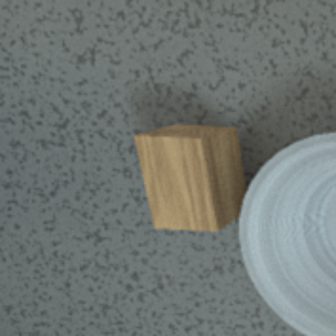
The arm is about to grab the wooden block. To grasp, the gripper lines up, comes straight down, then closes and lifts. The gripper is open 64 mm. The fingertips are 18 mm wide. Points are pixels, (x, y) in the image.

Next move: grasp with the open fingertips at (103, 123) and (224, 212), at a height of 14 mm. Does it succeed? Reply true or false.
false
